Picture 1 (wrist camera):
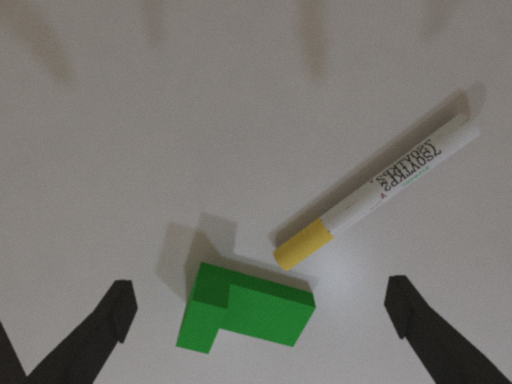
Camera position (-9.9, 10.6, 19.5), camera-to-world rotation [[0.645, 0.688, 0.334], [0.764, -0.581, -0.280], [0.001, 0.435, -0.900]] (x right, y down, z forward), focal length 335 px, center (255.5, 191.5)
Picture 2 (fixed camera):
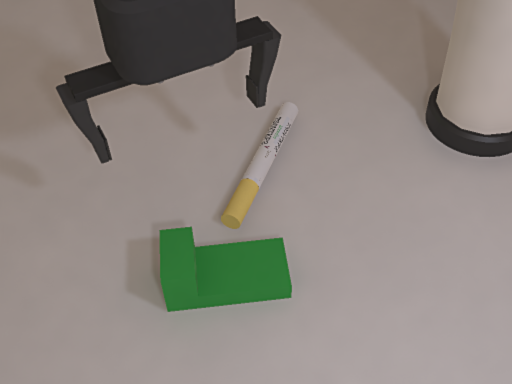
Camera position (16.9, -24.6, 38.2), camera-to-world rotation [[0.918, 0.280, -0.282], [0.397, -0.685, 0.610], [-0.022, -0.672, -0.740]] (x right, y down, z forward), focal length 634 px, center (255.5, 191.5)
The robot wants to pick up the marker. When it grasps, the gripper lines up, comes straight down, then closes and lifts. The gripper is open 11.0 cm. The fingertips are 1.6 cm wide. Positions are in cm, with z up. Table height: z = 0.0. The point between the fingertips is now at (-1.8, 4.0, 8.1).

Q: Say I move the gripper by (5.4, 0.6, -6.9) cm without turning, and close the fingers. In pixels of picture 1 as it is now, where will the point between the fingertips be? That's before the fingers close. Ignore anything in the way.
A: (316, 262)

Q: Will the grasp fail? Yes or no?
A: Yes

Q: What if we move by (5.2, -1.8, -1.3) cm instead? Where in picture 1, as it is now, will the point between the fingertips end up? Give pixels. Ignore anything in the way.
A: (295, 348)

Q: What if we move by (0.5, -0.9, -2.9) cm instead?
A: (252, 267)
